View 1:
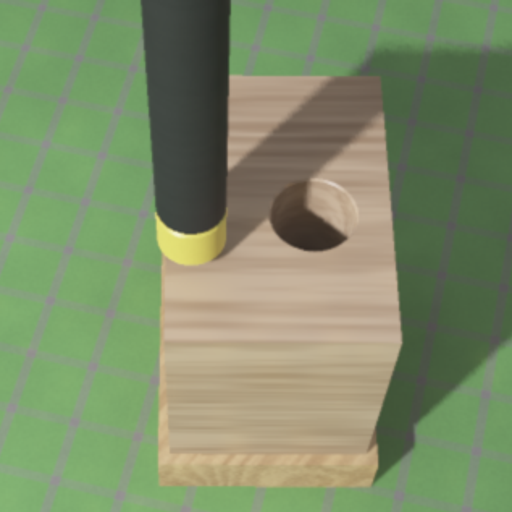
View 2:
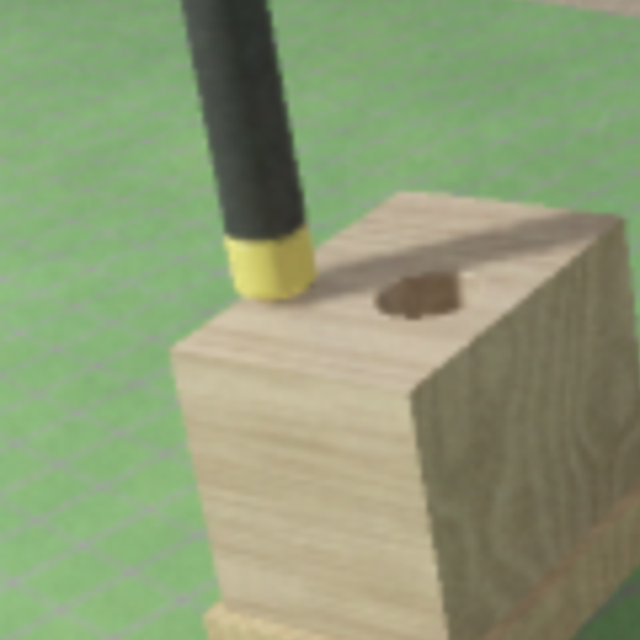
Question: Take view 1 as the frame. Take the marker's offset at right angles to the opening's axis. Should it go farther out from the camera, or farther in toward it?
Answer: Farther out from the camera, 8.6 mm.

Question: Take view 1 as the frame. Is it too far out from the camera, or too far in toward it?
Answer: Too far in toward the camera, 8.6 mm.

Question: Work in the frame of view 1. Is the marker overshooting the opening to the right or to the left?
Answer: left

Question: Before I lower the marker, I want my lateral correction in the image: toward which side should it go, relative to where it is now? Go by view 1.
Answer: The right.
